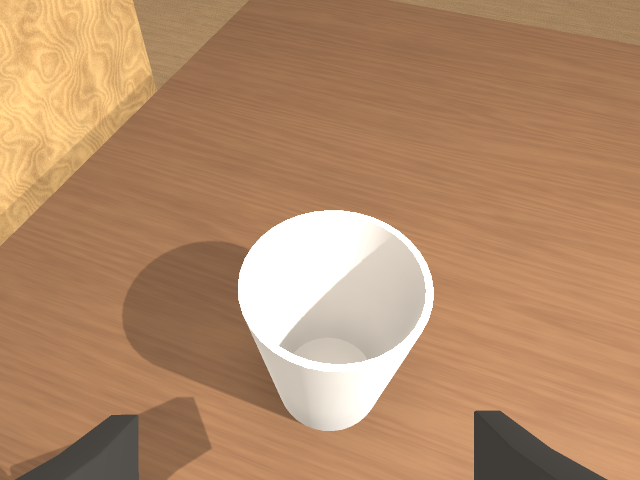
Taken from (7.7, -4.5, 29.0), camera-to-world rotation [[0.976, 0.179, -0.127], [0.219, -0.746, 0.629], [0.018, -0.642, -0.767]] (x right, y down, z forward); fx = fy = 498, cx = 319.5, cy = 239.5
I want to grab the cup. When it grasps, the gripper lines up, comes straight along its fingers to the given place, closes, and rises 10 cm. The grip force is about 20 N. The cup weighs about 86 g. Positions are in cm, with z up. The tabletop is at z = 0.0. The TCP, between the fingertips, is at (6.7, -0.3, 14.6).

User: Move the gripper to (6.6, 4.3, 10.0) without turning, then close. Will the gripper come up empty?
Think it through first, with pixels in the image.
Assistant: Open fingertips: (219, 373) and (447, 371)
Their height above the table: 10.0 cm
Way in: clear.
The fingers overlap it by 0.6 cm from their tips.
They meet a corner or a slope.
That's too steep for friction to hold.
Answer: Yes.

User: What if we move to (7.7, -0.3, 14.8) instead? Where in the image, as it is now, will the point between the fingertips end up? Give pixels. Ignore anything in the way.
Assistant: (346, 460)

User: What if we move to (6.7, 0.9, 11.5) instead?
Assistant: (316, 443)

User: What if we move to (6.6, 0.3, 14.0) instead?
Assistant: (310, 437)
